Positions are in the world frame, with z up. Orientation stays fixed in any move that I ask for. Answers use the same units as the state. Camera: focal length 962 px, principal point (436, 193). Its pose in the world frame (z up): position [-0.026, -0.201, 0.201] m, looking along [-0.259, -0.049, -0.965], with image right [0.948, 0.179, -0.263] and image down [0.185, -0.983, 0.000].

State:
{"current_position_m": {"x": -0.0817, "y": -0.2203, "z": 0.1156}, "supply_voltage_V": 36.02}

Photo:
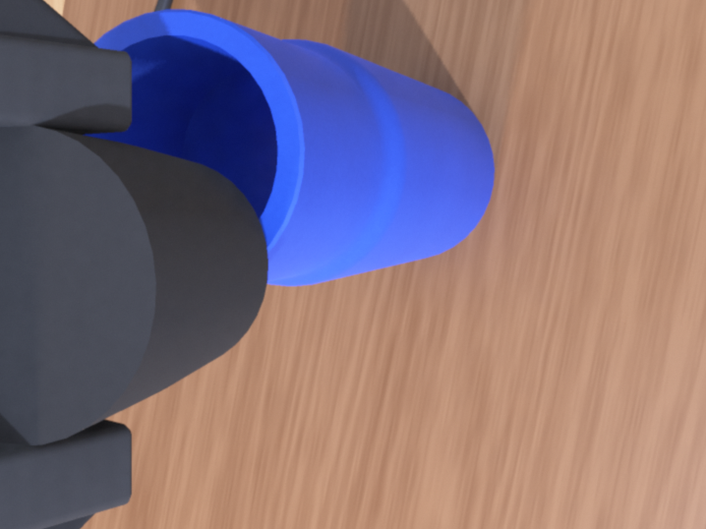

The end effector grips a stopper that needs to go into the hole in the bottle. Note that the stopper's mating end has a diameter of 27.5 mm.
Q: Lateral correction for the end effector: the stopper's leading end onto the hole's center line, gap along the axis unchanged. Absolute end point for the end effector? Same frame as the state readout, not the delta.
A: {"x": -0.0853, "y": -0.2077, "z": 0.1156}
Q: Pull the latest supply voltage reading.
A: 36.02 V
